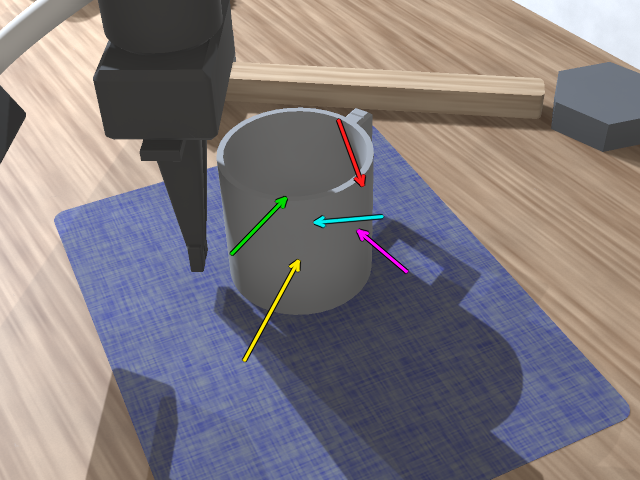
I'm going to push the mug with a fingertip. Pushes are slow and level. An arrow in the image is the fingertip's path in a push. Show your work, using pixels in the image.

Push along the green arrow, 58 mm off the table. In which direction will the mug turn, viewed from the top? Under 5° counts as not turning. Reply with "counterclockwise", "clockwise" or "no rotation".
Center of mass: (304, 214)
Path: (231, 253) to (285, 198)
The line of the push goes through the center of mass.
That leaves almost no lever to turn it.
Answer: no rotation
